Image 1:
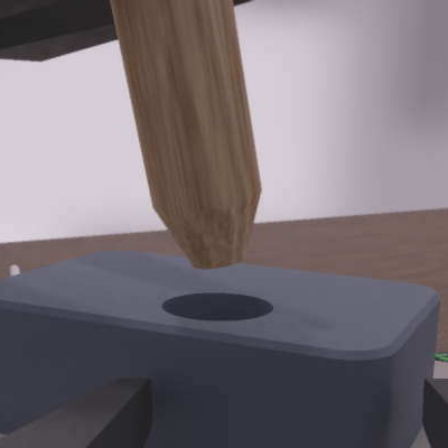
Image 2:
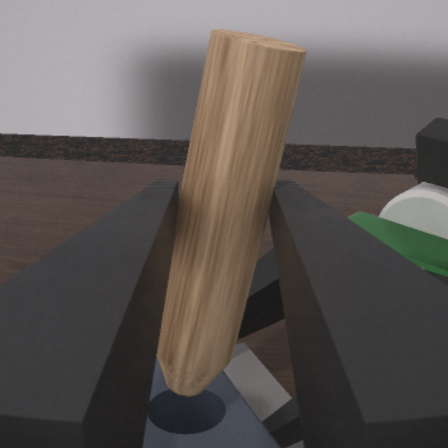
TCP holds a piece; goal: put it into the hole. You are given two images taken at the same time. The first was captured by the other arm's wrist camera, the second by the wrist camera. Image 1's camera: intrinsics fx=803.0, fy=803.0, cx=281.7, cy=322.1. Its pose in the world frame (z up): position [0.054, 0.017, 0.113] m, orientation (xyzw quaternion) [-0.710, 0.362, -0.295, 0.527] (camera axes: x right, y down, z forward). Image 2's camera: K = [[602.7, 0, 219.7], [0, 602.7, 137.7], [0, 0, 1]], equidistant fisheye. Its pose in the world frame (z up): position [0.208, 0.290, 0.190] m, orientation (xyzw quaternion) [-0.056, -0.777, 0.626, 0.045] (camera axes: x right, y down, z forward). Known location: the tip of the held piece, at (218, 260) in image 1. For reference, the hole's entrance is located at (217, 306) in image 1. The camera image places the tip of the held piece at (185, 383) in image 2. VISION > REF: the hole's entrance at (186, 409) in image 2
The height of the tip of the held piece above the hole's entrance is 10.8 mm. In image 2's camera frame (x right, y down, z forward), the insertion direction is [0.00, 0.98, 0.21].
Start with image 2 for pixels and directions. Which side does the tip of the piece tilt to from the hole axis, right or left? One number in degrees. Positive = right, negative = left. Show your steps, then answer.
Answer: Tip at (185, 383)
50 mm back along its center line: (214, 247)
If it were straight, that would be at (181, 239)
The difference has a component of 33.0 px right
At about 3.54 px/mm, that's 33.0 / 3.54 = 9.3 mm
Its top leans asin(9.3 / 50) = 11° that way, so its tip points left
Answer: -11
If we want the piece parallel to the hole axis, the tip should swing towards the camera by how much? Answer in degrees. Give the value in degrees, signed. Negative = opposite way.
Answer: 5
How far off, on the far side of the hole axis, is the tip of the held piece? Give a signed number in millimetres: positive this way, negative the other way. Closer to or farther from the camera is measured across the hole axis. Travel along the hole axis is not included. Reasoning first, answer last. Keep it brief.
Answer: Image 2: tip at (185, 383), hole at (186, 409)
Image 1: tip at (218, 260), hole at (217, 306)
Let g be the gap along the axis, d the offset away from image 2's camera, and s the offset to the right in image 2
s ≈ 0.0 mm
In image 2 it looks 8.6 mm out along the axis: 0.79 g + 0.62 d = 8.6
In image 1 it looks 10.4 mm out along the axis: 0.97 g - 0.17 d - 0.19 s = 10.4
Solving: g = 10.8 mm, d = 0.2 mm
Answer: 0.2
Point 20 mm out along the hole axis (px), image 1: (219, 220)
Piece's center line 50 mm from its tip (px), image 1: (177, 29)
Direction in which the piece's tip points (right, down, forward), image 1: [0.14, 0.92, 0.36]
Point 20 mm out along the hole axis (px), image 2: (184, 359)
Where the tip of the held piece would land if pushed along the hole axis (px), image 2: (186, 409)
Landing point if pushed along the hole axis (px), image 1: (218, 306)
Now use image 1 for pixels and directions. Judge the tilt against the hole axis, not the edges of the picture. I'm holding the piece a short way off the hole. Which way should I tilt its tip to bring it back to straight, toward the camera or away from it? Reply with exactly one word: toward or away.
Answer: toward
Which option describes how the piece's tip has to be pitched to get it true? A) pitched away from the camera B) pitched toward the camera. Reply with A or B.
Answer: B
